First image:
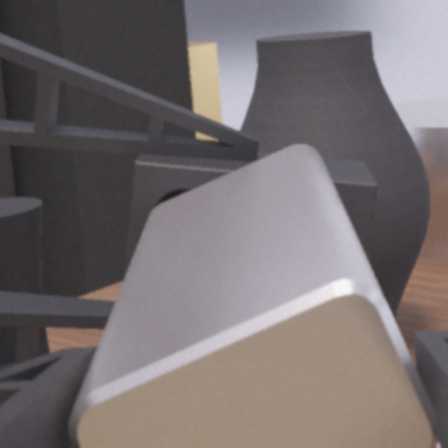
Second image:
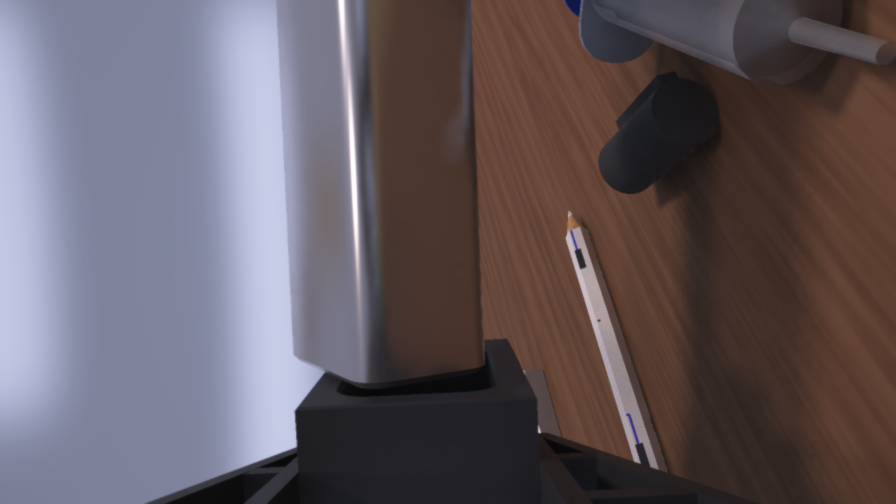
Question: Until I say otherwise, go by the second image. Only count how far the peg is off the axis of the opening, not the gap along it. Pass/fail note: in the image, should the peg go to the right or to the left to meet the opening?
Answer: To the right
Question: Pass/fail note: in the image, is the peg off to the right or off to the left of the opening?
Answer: Off to the left
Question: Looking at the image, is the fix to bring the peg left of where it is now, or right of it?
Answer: The fix is to bring it right.
